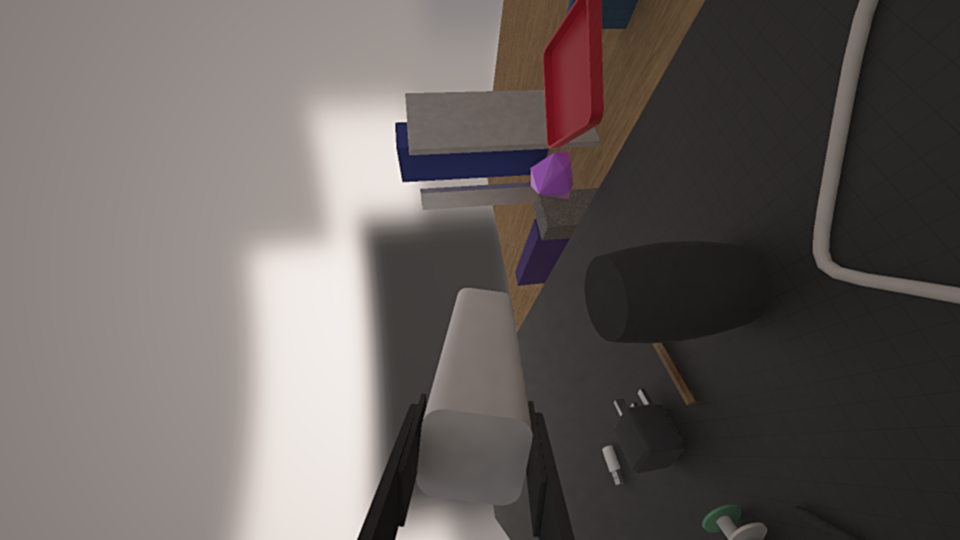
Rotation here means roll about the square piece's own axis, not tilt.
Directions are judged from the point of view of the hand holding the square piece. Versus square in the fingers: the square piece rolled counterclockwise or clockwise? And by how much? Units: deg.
Clockwise, 4°

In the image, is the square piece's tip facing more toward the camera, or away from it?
Away

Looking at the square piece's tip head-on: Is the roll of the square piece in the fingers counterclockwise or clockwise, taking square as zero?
Counterclockwise

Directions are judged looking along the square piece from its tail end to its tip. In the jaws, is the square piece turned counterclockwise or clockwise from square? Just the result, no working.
Clockwise
